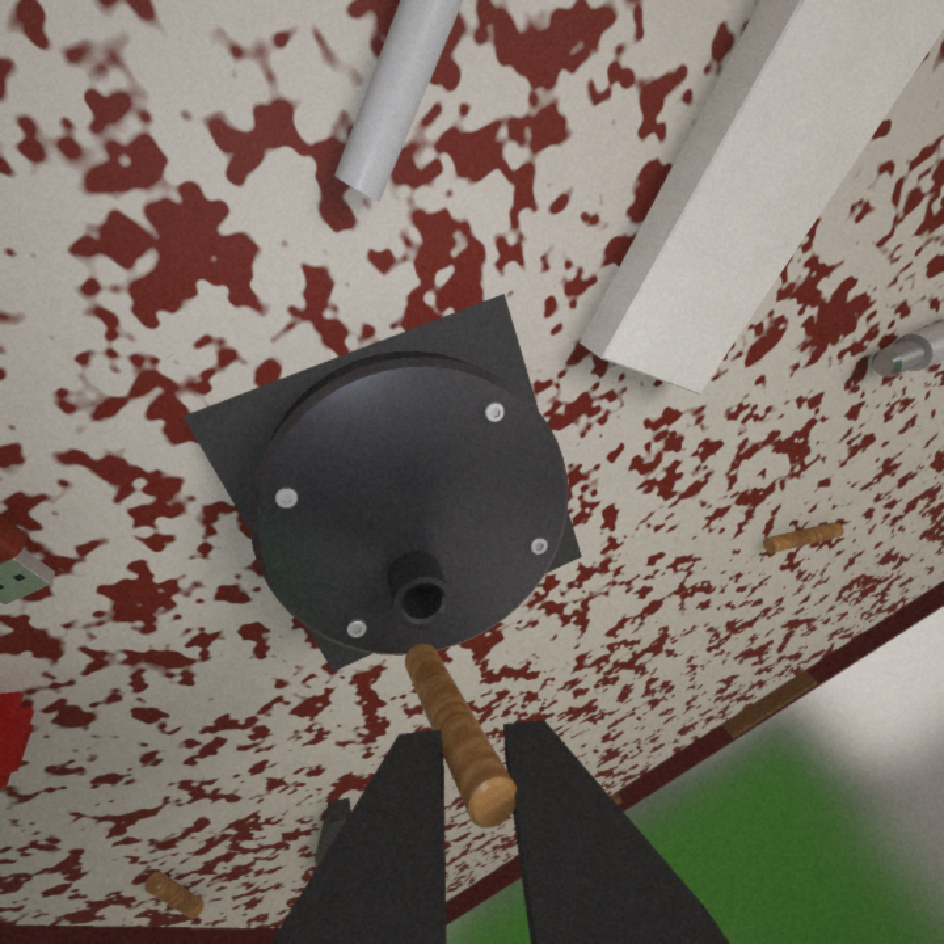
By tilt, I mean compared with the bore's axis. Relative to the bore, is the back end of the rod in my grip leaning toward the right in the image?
Yes
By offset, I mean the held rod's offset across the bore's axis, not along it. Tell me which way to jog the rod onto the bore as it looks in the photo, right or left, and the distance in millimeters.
Right, 4 millimeters
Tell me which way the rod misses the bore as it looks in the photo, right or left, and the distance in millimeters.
Left, 4 millimeters
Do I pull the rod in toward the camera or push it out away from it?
Pull it in toward the camera, 13 mm.
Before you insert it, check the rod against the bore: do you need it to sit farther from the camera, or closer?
Closer
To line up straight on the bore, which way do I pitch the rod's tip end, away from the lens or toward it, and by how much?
Toward the lens, 10°
